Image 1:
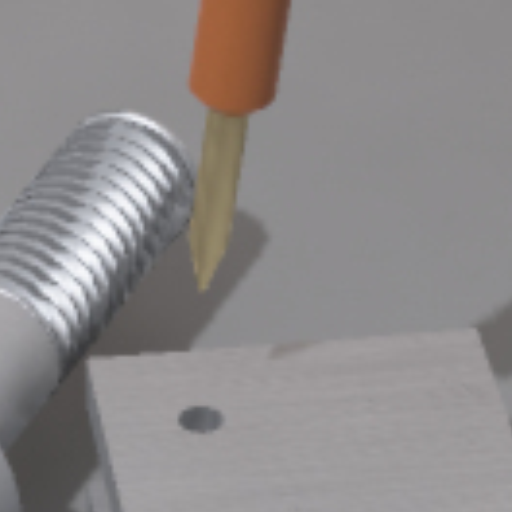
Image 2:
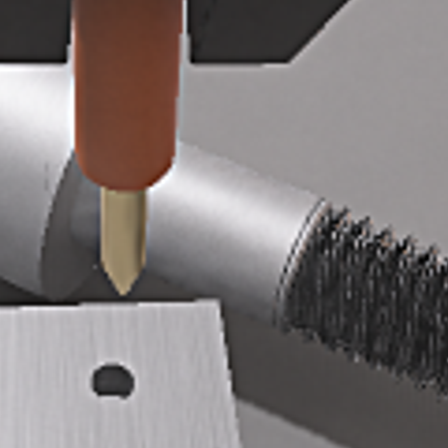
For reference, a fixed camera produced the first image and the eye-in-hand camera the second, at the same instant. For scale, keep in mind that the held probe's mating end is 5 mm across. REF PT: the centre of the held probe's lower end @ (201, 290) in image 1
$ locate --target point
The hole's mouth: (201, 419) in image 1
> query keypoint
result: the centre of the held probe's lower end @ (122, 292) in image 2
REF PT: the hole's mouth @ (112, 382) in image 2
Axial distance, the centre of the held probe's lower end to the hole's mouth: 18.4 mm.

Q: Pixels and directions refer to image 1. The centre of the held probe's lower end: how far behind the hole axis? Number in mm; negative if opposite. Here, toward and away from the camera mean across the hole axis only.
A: 1
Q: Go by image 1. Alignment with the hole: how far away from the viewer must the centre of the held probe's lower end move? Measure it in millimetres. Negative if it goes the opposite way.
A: -1
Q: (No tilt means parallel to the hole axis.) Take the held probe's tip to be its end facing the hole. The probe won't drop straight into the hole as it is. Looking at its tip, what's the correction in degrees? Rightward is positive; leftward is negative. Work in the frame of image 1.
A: +6.7°
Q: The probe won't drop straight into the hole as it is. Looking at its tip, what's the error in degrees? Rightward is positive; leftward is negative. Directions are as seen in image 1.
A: -6.7°
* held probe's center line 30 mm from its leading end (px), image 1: (233, 78)
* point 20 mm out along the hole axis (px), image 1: (202, 281)
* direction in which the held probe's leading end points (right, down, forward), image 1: [-0.16, 0.81, 0.56]
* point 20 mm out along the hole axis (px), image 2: (118, 285)
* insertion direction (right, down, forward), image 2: [0.00, 0.74, 0.68]
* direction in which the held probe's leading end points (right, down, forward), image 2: [0.03, 0.66, 0.75]
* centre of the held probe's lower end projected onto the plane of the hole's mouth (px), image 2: (117, 381)
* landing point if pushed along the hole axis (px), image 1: (199, 416)
